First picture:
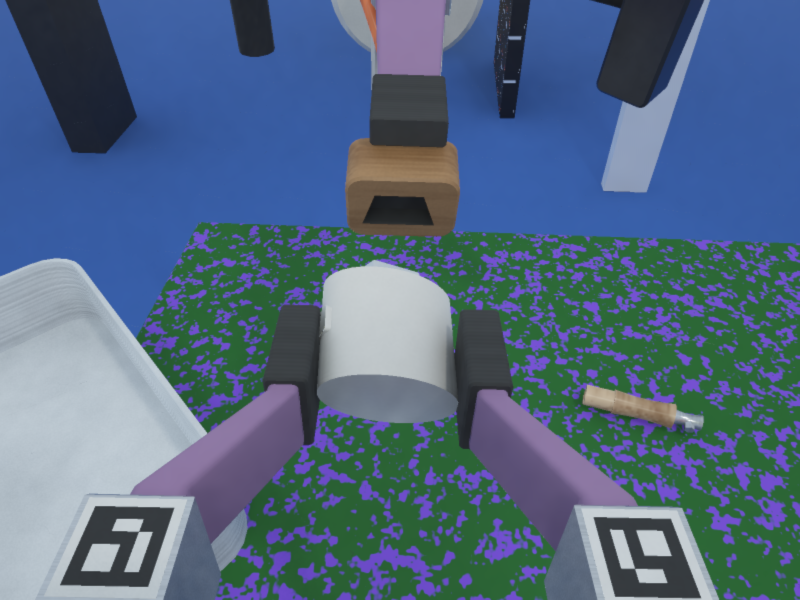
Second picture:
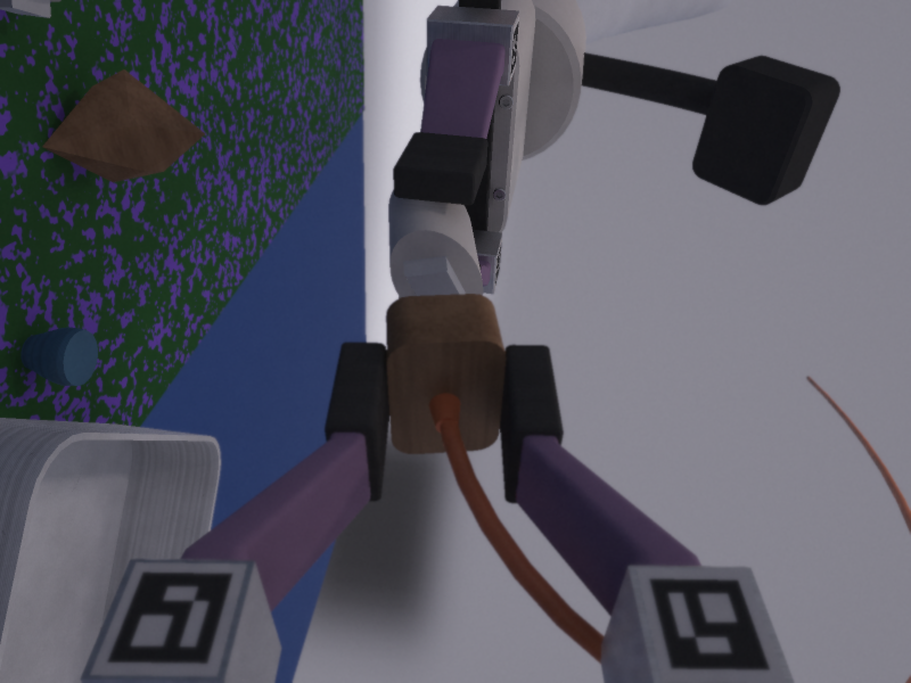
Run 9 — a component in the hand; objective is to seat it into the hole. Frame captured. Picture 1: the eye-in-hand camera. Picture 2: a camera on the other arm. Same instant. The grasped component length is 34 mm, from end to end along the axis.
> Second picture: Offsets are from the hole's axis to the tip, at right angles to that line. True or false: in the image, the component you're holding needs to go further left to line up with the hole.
True
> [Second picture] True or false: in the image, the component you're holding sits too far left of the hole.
False
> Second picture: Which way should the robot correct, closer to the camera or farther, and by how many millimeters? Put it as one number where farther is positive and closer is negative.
-2.6 mm
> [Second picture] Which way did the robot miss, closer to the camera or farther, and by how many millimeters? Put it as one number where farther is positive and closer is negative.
+2.6 mm
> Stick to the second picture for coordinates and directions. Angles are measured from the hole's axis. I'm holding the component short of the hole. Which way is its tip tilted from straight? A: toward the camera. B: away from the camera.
B
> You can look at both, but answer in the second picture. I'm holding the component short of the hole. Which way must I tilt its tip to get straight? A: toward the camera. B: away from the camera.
A
